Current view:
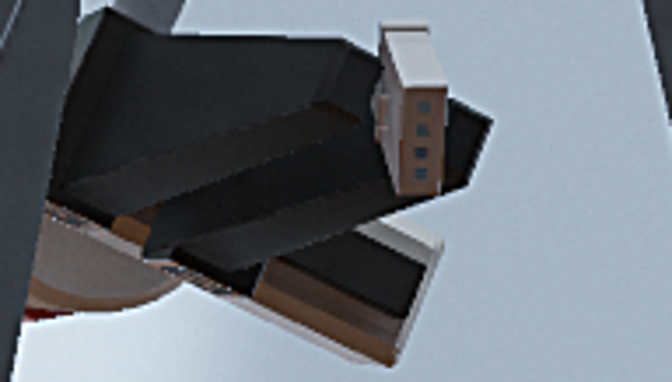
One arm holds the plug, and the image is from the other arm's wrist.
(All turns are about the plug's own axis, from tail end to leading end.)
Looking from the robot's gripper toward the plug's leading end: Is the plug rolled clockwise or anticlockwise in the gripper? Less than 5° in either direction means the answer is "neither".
clockwise
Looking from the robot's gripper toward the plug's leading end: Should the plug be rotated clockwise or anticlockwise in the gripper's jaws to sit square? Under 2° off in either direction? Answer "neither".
anticlockwise
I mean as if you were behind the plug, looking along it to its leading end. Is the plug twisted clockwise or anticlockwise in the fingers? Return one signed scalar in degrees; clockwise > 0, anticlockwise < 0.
31
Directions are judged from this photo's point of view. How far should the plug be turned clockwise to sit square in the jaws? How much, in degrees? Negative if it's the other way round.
31
